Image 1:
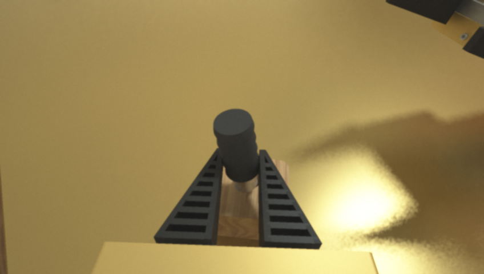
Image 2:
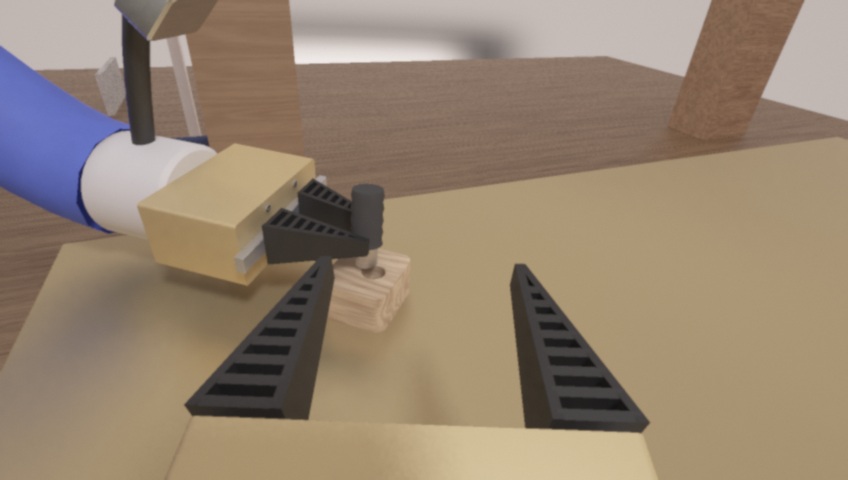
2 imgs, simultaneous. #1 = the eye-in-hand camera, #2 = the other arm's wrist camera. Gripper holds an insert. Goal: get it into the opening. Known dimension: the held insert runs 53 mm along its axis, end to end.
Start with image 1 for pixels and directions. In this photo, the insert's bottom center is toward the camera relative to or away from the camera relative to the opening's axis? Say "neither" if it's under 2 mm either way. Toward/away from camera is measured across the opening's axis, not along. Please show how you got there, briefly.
Image 1: bottom at x=245, y=182, opening at x=249, y=178
Image 2: bottom at x=366, y=263, opening at x=373, y=271
Let g be the gap along the axis, d the offset away from image 1's camera, and s the offset to the right in image 1
s ≈ -2.2 mm
In image 1 it looks -2.8 mm out along the axis: 0.58 g + 0.81 d + 0.01 s = -2.8
In image 2 it looks 5.4 mm out along the axis: 0.8 g - 0.2 d - 0.56 s = 5.4
Solving: g = 3.7 mm, d = -6.1 mm
Answer: Toward

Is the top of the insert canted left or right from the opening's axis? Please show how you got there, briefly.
Bottom at x=245, y=182
50 mm back along its center line: x=233, y=125
If it were straight, that would be at x=245, y=124
The difference has a component of 11.8 px left
At about 1.99 px/mm, that's 11.8 / 1.99 = 5.9 mm
Its top leans asin(5.9 / 50) = 7° that way, so its bottom points right
Answer: Left

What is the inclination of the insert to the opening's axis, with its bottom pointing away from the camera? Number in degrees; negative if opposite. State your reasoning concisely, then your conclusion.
If it were straight, the insert would be seen about 35° from end-on
It's seen about 35° from end-on
Its top leans 35 - 35 = 0°
Answer: 0

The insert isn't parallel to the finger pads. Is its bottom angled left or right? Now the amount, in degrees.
9° right
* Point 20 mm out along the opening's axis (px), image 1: x=249, y=158
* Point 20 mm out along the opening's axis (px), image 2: x=373, y=246
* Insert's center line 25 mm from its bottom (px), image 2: x=367, y=229
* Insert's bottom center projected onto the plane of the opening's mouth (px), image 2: x=366, y=267
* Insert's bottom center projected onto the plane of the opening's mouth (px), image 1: x=245, y=186
